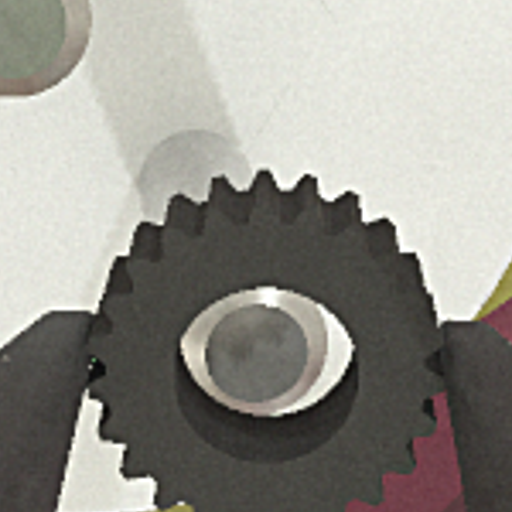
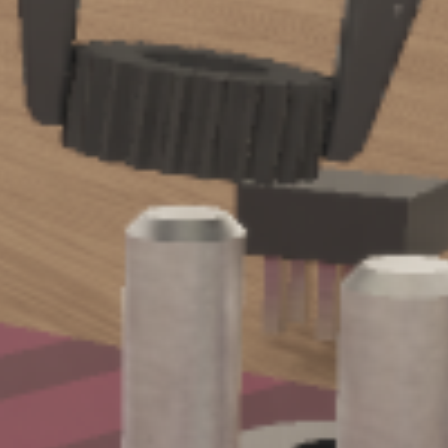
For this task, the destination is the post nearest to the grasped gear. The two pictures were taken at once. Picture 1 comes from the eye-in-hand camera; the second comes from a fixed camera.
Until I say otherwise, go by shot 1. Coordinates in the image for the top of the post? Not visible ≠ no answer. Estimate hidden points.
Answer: [256, 353]
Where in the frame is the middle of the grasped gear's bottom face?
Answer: [267, 333]
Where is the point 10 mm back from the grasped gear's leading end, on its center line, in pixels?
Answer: [266, 376]
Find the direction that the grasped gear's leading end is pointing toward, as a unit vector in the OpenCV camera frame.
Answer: [-0.03, -0.29, 0.96]
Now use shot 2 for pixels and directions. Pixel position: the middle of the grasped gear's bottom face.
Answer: [188, 158]
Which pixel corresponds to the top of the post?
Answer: [185, 212]
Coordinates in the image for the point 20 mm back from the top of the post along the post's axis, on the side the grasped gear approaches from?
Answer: [189, 25]
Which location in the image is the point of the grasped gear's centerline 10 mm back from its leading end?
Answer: [203, 64]
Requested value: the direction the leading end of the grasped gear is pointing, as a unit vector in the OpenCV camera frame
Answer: [-0.12, 0.95, 0.28]
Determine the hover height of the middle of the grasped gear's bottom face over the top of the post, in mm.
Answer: 6.5 mm
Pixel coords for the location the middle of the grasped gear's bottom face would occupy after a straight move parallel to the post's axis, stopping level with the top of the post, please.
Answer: [187, 219]
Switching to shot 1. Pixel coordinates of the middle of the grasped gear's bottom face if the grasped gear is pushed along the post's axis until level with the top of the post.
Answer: [257, 309]
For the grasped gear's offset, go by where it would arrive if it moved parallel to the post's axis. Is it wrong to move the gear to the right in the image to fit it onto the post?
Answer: Yes
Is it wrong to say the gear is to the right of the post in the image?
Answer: No
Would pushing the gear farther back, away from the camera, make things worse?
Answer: No
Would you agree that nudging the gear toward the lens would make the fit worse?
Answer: Yes
